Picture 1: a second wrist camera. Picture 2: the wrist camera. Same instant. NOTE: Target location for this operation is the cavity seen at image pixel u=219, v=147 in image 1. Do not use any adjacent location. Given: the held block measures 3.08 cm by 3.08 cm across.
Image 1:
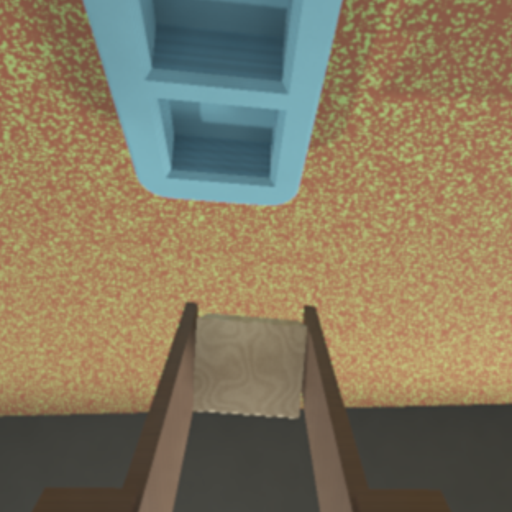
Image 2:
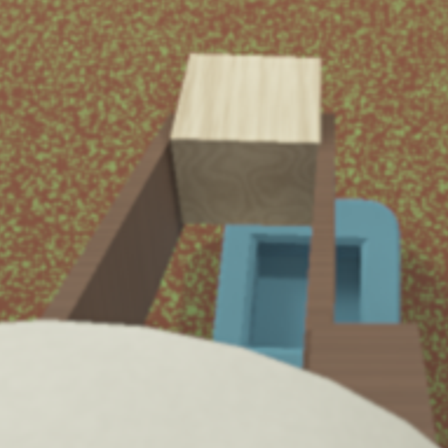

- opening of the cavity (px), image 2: (306, 292)
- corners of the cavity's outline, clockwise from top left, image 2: (256, 239), (362, 243), (359, 349), (247, 345)
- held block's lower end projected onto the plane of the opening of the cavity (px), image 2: (267, 245)
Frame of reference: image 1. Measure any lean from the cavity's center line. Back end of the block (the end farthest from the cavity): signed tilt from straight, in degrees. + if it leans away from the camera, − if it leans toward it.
22°
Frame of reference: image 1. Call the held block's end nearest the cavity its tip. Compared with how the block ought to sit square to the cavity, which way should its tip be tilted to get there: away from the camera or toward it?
Away from the camera
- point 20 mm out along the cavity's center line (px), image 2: (305, 272)
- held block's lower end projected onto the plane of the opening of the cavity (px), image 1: (259, 179)
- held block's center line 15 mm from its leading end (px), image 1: (249, 367)
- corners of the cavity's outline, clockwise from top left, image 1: (156, 103), (278, 114), (269, 183), (170, 175)
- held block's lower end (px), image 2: (254, 180)
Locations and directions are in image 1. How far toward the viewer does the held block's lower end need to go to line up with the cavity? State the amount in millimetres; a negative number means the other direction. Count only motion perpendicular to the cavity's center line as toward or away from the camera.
+14.4
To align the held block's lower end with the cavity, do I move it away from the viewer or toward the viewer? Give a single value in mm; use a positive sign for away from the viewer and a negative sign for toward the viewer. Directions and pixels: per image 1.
-14.4
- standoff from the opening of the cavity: 48.4 mm
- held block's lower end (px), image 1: (253, 319)
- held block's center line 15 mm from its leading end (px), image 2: (252, 134)
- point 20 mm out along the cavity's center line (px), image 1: (215, 208)
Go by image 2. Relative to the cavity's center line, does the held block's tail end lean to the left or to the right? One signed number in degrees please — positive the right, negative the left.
+5
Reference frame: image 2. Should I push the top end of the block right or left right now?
Left
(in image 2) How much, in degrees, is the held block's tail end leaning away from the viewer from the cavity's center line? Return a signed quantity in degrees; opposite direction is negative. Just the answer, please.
+21
